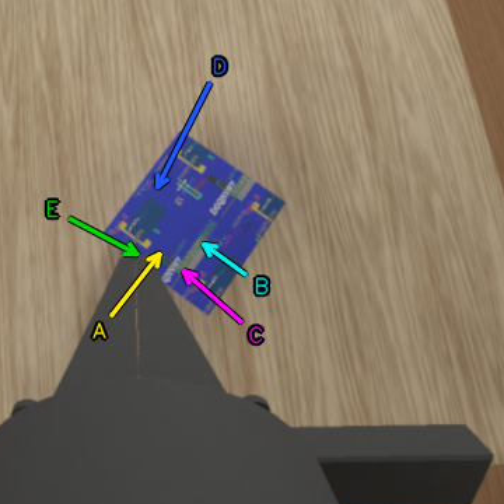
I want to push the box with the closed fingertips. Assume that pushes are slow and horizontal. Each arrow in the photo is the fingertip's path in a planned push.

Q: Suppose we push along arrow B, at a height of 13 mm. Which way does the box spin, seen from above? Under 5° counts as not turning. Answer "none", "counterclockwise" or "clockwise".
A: none
